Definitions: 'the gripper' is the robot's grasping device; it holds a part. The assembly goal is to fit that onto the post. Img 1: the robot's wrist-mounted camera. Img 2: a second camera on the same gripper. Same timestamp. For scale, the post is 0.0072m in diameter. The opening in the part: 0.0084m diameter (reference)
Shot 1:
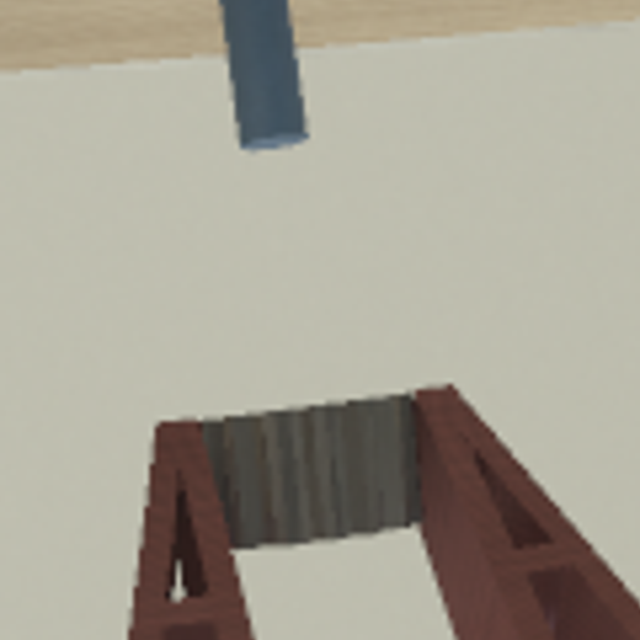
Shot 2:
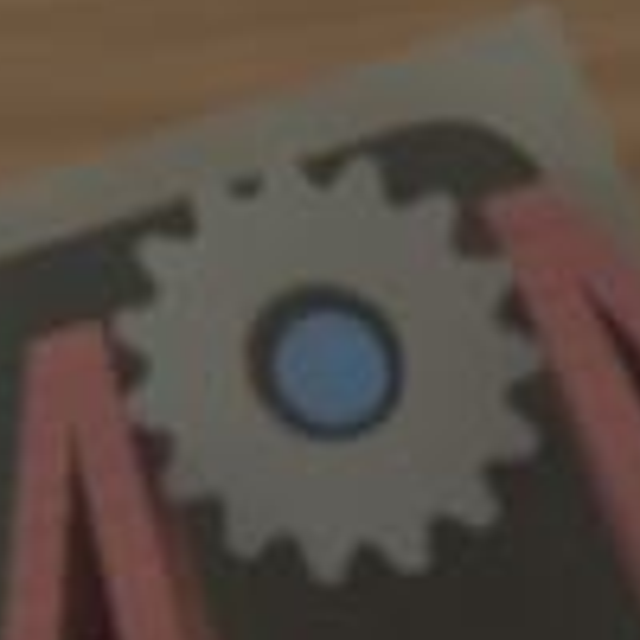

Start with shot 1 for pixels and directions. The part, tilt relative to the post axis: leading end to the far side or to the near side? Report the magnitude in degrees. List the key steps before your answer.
If it were straight, the part would be seen about 90° from end-on
It's seen about 90° from end-on
Its back end leans 90 - 90 = 0°
So: 0°
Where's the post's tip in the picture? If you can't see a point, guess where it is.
(274,143)
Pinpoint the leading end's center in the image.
(301,407)
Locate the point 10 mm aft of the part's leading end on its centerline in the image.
(310,505)
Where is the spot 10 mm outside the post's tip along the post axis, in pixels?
(286,239)
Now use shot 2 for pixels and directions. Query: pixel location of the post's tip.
(331,369)
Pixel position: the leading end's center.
(329,362)
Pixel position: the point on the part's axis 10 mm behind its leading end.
(325,362)
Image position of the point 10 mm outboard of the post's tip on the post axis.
(328,368)
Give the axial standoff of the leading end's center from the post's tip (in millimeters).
27.2 mm
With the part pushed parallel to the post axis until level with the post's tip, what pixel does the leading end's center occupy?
(337,364)
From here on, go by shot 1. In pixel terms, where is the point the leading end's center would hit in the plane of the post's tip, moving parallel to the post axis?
(269,144)
